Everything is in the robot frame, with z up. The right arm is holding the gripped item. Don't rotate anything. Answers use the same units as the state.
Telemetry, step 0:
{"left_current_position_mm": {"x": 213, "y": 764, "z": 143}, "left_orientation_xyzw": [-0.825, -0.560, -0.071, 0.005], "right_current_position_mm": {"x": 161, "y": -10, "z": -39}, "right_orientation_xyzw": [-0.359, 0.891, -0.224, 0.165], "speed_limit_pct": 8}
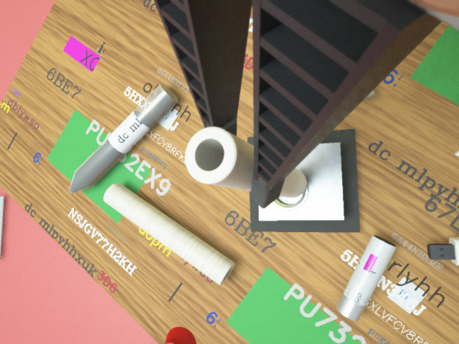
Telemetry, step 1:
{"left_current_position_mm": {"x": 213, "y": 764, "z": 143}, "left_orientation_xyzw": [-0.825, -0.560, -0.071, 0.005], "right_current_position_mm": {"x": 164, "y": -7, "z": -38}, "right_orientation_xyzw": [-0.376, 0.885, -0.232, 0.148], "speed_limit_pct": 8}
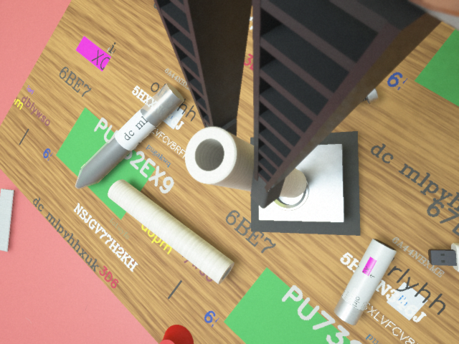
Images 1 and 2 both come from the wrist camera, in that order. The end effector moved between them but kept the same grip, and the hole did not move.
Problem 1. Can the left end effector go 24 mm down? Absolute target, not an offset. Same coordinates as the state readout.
{"x": 213, "y": 764, "z": 119}
